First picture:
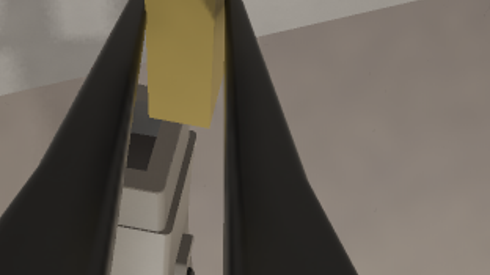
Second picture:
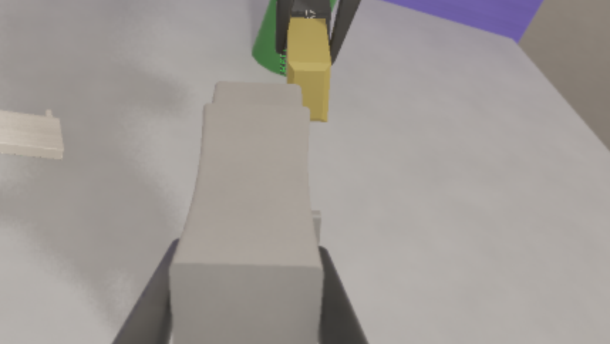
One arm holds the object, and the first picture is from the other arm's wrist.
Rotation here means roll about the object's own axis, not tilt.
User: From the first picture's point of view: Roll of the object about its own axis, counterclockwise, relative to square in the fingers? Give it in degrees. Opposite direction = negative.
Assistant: -1.9
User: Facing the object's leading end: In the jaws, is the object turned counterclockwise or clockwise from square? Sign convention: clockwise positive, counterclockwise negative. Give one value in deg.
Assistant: 1.9
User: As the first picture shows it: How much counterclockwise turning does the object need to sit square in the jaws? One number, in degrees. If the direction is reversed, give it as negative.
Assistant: 1.9
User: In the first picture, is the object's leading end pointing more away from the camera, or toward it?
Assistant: Toward
